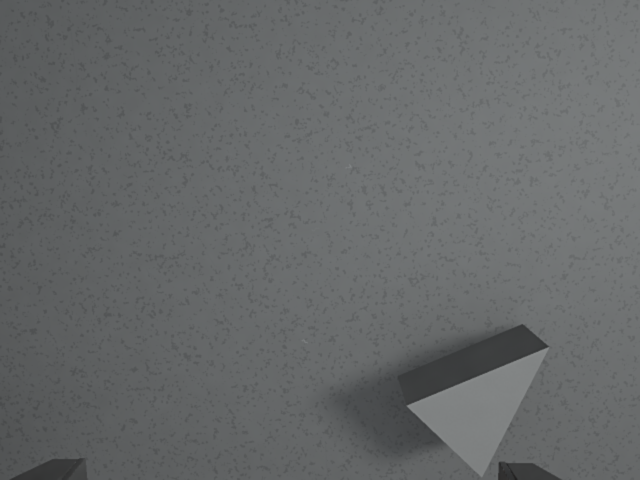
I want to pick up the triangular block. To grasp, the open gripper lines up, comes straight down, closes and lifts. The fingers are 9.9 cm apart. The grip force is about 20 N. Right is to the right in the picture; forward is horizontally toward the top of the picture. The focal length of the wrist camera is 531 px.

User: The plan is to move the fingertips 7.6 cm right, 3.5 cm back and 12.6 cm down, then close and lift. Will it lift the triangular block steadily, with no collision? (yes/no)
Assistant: yes

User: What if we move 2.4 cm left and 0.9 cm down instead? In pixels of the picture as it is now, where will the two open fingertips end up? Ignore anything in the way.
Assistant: [13, 449] and [393, 452]

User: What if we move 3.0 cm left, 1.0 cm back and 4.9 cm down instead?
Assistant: [68, 412] and [361, 414]
